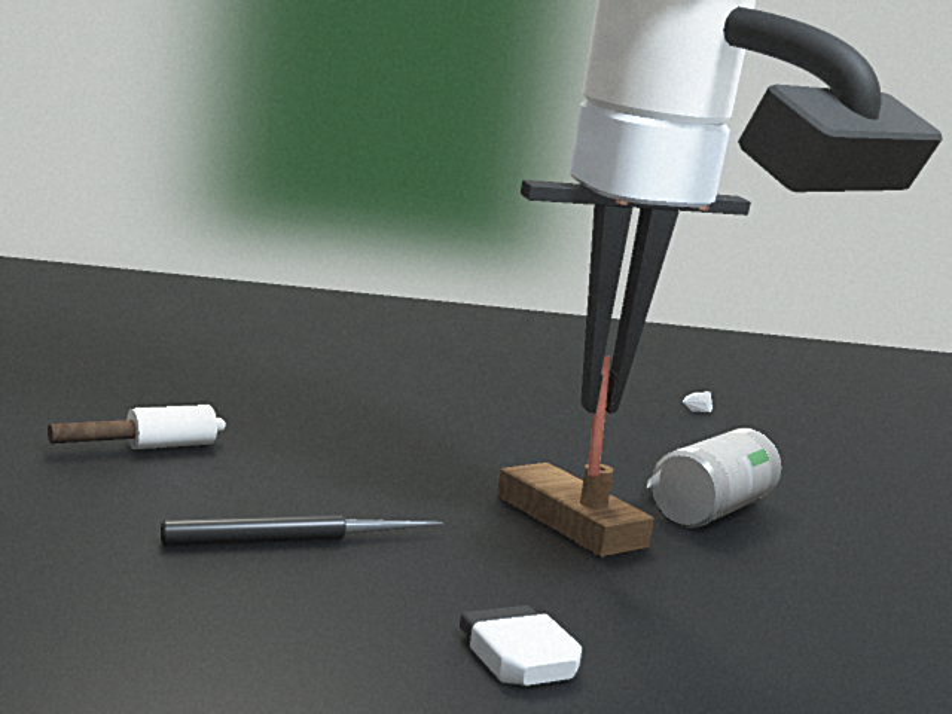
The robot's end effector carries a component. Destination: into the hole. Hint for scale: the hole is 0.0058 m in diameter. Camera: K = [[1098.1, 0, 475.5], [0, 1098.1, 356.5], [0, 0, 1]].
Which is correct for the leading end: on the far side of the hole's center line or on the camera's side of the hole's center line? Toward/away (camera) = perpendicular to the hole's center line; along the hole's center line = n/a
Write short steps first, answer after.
Leading end at (592, 478), hole at (599, 468)
Gap along the axis ≈ 3.1 mm
Pushed straight in, it lands at (591, 485)
Its miss has a component of 18.4 px towards the camera
Scale that way ≈ 0.73 px/mm
Offset = 18.4 / 0.73 = 25.2 mm
So: Camera's side
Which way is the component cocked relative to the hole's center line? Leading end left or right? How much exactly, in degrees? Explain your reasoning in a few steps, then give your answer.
Leading end at (592, 478)
50 mm back along its center line: (604, 359)
If it were straight, that would be at (610, 363)
The difference has a component of 6.7 px left
At about 2.43 px/mm, that's 6.7 / 2.43 = 2.8 mm
Its back end leans asin(2.8 / 50) = 3° that way, so its leading end points right
So: 3° right
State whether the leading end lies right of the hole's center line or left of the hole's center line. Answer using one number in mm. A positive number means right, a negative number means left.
-2.1
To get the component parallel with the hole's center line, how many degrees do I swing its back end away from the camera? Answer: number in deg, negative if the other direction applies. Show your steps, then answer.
If it were straight, the component would be seen about 72° from end-on
It's seen about 83° from end-on
Its back end leans 83 - 72 = 11° away from the camera, so its leading end points towards the camera
So: -11
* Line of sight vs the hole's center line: 72°
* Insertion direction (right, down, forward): [-0.12, 0.97, 0.22]
